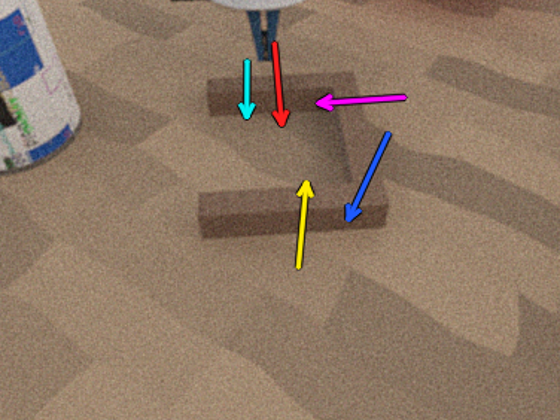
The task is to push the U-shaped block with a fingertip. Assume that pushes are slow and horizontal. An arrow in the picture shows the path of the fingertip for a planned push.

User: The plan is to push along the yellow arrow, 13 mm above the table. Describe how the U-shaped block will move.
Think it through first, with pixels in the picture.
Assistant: The push goes from [298, 267] to [306, 183].
In the picture, it goes mostly up.
The center of mass is at [307, 144]. Projected to the push's height, it's at [307, 139].
The push's line passes through the center of mass.
Pushing up, through the center of mass, slides it with almost no turn.
Answer: It slides along with almost no turn.
